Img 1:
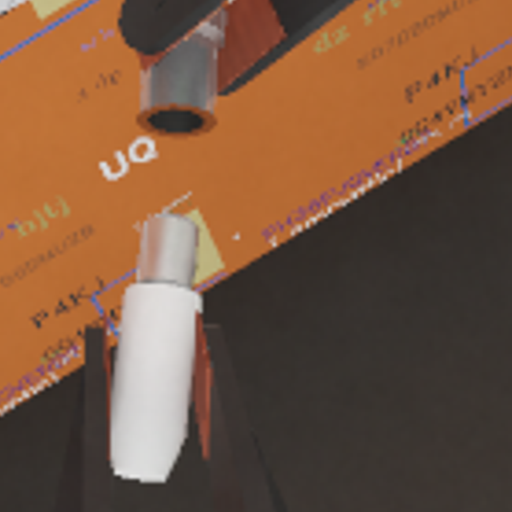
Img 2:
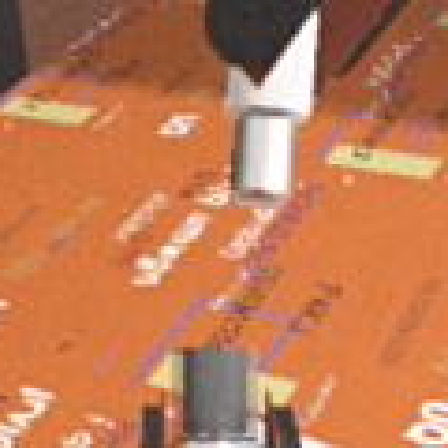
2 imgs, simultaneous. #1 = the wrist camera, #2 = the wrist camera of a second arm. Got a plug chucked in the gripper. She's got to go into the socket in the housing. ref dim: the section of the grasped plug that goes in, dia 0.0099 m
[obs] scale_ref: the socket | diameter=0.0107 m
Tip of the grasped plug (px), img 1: [172, 220]
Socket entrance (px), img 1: [176, 121]
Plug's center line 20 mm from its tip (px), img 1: [158, 329]
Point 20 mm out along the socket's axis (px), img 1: [171, 222]
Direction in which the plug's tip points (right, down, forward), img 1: [0.13, -0.94, 0.31]
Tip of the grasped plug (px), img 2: [259, 203]
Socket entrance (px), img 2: [215, 347]
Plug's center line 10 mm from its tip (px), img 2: [264, 140]
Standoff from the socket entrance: 22.7 mm
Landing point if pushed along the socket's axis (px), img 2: [258, 347]
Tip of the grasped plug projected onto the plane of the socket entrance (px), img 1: [178, 100]
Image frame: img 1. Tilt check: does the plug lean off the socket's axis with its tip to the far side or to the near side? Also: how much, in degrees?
Far side, 3 degrees
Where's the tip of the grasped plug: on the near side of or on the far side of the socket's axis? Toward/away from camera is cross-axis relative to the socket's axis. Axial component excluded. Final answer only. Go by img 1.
Near side
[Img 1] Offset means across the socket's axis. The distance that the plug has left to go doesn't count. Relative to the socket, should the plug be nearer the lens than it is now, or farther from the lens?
Farther
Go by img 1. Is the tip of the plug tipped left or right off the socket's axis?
Right
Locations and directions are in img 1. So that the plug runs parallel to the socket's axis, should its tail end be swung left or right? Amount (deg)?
Right, 4 degrees
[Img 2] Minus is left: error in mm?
7.0 mm
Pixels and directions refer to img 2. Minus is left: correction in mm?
-7.0 mm
